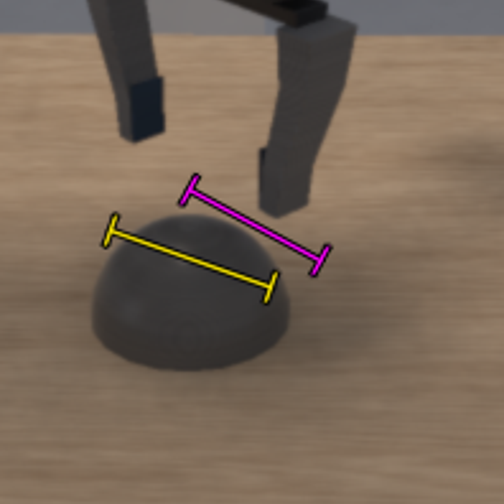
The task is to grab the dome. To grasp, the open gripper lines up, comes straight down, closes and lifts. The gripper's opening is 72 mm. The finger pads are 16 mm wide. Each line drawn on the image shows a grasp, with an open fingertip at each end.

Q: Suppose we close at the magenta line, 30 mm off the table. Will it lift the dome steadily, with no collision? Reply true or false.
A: false
